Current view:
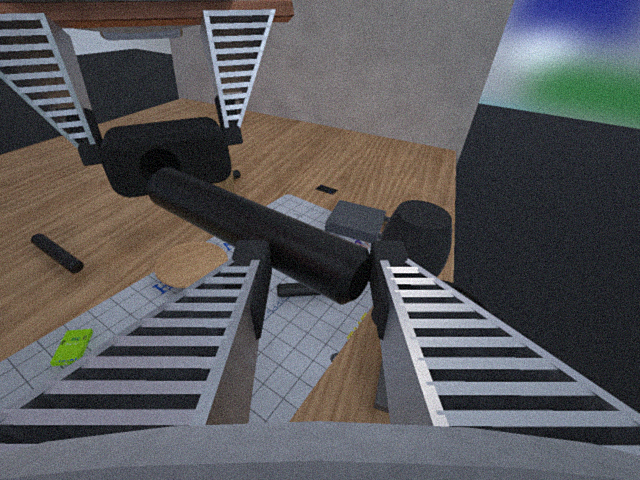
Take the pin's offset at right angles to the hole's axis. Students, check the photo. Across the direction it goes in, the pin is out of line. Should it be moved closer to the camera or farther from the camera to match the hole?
Farther
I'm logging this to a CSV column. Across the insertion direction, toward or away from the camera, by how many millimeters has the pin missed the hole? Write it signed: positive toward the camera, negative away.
1.7
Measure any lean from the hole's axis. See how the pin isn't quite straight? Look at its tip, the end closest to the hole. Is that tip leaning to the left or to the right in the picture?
Left
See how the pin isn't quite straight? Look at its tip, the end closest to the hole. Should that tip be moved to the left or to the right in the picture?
Right
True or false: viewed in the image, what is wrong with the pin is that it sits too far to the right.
True
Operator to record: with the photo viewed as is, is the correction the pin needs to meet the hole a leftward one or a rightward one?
Leftward
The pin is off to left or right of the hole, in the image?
Right
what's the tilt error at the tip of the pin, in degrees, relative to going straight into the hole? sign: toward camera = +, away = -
-8°
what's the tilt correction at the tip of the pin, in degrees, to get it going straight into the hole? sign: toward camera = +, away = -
+8°
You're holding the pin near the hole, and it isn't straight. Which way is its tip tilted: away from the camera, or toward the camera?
away
